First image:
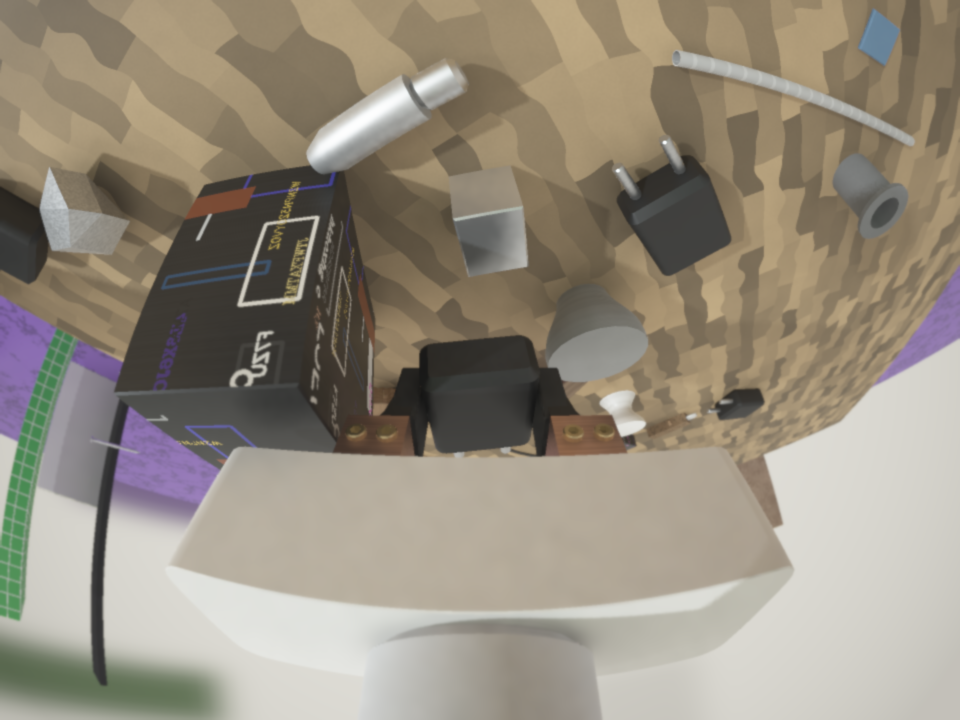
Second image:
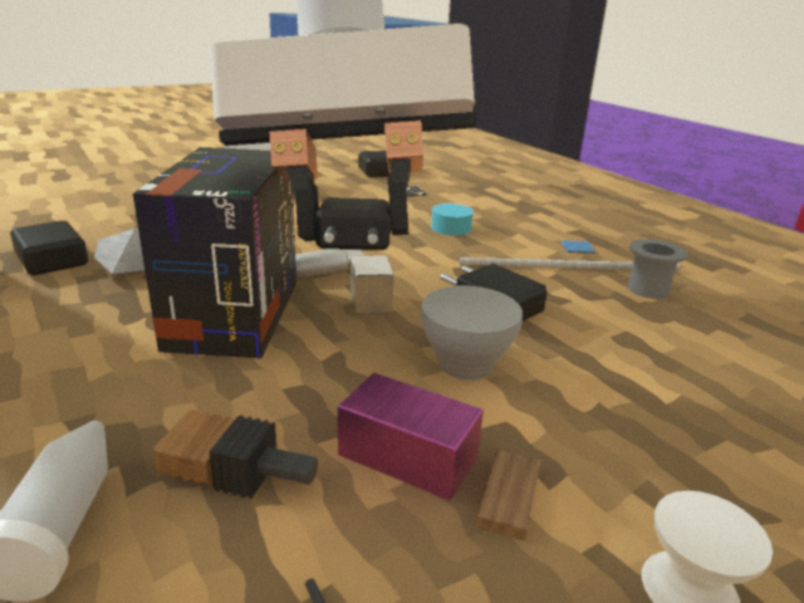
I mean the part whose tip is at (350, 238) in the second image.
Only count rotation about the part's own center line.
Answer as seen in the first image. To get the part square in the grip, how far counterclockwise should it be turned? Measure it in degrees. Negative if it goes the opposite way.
-6.1
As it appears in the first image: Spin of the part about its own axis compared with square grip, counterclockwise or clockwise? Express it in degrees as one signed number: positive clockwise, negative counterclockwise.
-6.1
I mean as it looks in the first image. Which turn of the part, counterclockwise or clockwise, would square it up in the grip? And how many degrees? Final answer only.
6.1° clockwise
